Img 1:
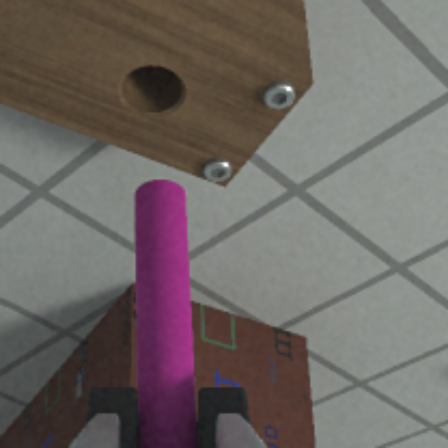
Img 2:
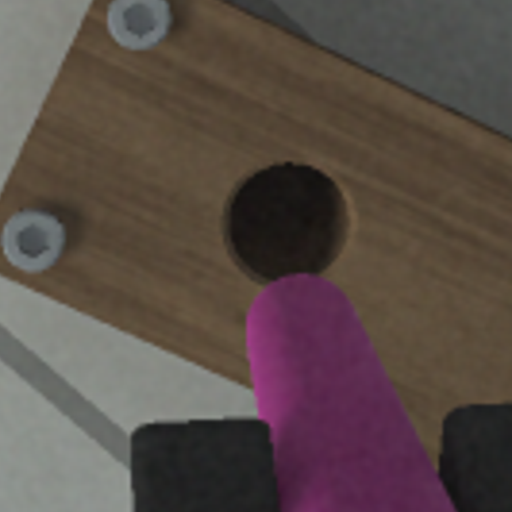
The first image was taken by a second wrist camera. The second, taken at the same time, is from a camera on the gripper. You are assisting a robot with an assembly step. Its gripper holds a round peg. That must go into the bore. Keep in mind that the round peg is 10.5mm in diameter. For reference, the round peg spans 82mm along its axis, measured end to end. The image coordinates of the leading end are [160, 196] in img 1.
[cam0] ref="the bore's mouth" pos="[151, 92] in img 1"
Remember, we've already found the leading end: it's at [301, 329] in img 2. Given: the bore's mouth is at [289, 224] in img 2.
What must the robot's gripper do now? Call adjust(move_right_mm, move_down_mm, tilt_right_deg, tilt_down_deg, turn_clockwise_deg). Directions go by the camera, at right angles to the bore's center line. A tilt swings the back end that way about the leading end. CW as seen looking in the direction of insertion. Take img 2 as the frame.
adjust(1.8, -3.9, 2, 2, 0)
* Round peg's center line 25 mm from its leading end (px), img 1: [163, 300]
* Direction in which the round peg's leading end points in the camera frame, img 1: [-0.03, -0.88, 0.47]
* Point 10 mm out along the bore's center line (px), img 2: [298, 240]
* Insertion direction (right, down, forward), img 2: [-0.07, -0.11, 0.99]
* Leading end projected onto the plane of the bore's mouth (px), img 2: [273, 258]
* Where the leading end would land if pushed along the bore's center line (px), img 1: [160, 79]
